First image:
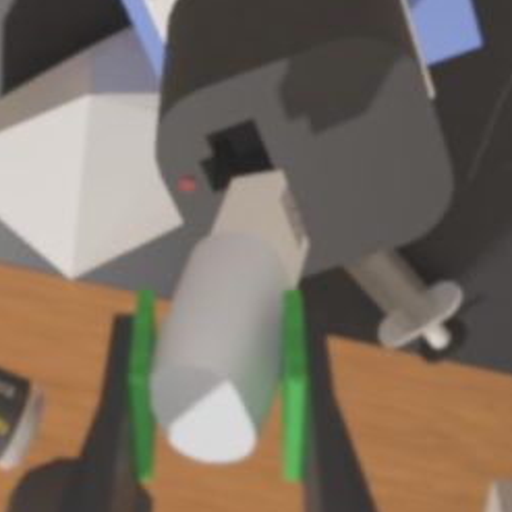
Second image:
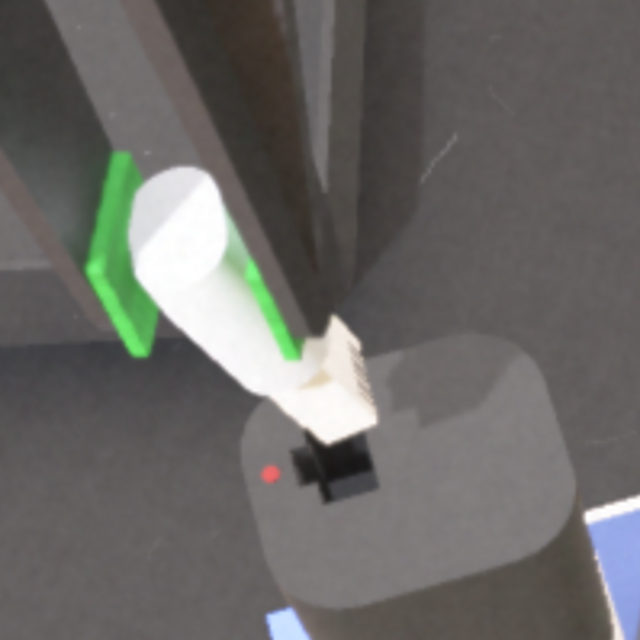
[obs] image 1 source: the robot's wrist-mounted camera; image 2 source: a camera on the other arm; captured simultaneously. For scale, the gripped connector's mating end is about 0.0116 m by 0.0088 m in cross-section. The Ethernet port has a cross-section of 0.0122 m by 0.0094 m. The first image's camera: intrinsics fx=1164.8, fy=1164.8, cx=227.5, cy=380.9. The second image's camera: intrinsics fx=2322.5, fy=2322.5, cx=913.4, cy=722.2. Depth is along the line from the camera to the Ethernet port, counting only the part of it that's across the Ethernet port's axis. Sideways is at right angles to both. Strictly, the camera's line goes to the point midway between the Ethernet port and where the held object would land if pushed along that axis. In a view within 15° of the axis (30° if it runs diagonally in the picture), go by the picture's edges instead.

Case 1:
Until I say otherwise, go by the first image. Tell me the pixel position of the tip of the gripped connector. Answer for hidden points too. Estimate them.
(271, 210)
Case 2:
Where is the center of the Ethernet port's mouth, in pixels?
(244, 163)
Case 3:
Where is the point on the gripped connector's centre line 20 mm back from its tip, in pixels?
(236, 310)
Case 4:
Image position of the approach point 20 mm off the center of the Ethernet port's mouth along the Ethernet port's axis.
(246, 243)
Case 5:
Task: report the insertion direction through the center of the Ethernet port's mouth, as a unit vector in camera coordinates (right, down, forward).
[0.00, -0.64, 0.77]
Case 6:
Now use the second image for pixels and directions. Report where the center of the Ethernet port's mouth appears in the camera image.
(340, 455)
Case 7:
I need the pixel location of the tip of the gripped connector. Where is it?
(343, 392)
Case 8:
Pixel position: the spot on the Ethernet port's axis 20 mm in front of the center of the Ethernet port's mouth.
(300, 368)
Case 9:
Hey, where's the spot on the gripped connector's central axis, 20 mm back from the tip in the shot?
(258, 310)
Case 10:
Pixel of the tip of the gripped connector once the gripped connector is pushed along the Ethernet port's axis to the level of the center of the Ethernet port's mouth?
(368, 451)
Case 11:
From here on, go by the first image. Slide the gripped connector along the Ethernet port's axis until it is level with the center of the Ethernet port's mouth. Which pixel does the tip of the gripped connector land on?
(269, 158)
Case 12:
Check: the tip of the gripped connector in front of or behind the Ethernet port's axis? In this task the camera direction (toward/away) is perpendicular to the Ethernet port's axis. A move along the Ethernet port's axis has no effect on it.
in front
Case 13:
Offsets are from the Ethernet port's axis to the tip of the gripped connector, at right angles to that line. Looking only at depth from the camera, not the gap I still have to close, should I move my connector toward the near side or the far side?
Toward the far side.
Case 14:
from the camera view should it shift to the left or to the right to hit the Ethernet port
to the left
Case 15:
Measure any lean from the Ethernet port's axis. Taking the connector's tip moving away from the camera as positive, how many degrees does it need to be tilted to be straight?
4°
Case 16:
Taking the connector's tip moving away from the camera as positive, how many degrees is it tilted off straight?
-4°
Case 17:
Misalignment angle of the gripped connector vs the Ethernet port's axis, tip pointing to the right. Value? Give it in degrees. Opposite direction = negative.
14
